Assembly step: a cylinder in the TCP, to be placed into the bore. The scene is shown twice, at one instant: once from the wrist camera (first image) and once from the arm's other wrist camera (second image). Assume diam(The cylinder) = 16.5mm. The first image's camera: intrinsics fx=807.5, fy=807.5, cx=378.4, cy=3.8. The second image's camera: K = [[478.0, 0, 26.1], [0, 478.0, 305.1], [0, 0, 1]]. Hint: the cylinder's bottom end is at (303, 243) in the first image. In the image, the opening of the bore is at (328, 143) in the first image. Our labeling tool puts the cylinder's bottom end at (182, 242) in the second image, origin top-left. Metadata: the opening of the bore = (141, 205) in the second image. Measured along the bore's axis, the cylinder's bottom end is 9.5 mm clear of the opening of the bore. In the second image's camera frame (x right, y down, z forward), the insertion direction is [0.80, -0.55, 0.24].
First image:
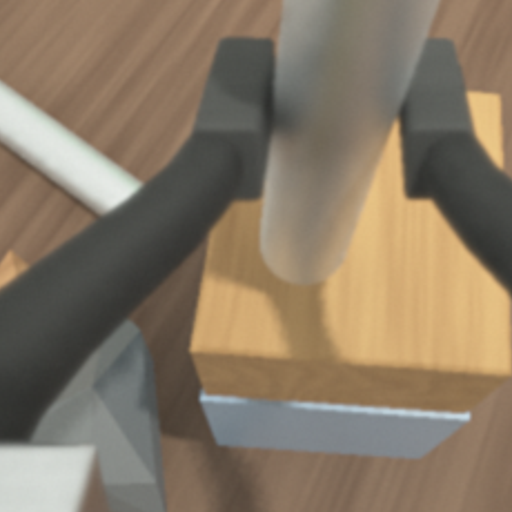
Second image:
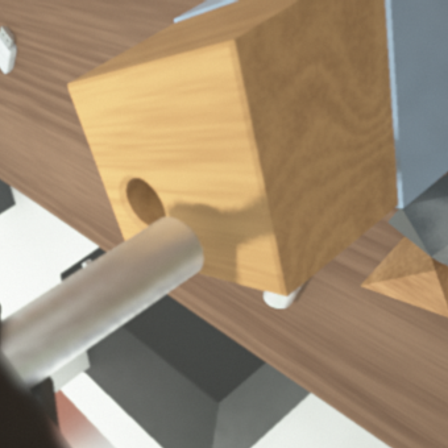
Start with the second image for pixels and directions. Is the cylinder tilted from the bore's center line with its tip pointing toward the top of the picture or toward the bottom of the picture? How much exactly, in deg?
down, 2°
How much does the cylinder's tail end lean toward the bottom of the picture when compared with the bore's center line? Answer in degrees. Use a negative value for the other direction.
-2
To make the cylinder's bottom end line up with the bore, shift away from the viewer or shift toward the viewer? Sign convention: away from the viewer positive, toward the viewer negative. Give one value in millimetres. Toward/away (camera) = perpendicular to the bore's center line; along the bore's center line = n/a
20.9
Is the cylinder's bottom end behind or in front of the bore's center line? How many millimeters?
in front, 20.9 mm
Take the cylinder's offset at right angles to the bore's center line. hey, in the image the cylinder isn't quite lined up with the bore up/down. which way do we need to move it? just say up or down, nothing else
up
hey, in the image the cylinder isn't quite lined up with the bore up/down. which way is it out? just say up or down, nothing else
down
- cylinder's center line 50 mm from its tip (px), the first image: (331, 122)
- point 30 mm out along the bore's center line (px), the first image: (337, 73)
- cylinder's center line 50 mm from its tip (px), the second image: (22, 349)
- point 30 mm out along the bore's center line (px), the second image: (64, 257)
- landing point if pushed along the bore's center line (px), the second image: (208, 223)
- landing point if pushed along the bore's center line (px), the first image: (302, 259)
